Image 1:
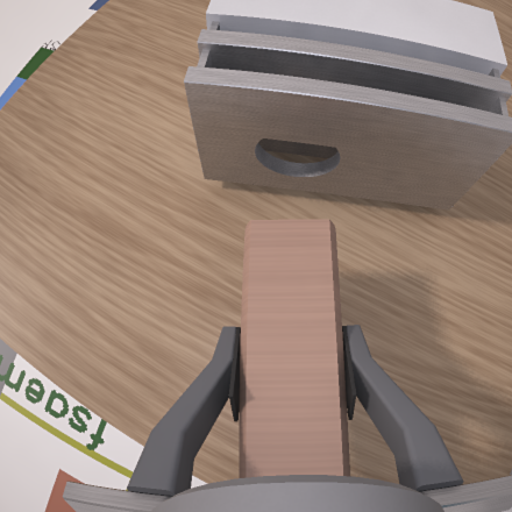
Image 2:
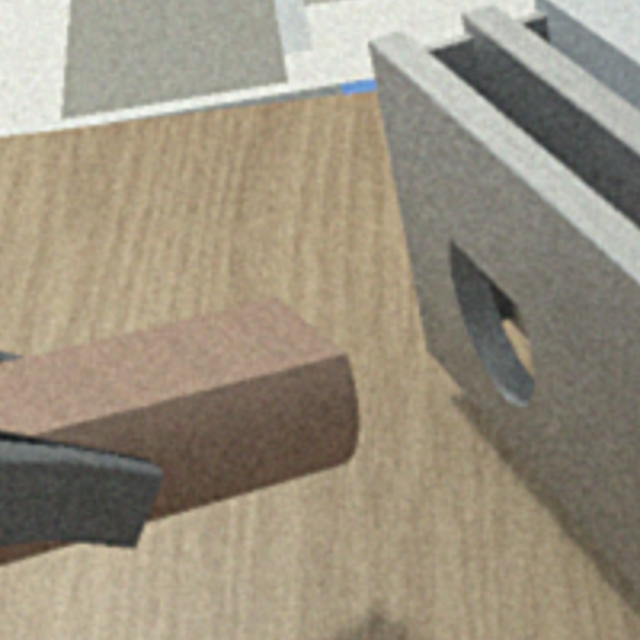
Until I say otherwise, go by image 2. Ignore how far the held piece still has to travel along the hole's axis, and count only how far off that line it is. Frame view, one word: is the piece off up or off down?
up
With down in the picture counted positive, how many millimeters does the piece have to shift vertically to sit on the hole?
1.3 mm
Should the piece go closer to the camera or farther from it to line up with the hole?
Farther
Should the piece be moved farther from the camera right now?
Yes
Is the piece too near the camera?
Yes
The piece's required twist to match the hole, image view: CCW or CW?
CW
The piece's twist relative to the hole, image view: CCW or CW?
CCW
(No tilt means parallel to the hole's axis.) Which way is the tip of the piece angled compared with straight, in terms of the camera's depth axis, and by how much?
Away from the camera, 10°
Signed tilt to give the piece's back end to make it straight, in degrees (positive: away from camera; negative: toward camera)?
+10°
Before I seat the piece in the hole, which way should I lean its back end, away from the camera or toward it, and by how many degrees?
Away from the camera, by 10 degrees.
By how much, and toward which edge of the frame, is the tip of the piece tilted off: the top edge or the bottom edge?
5° toward the bottom edge
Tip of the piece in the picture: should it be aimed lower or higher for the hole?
higher
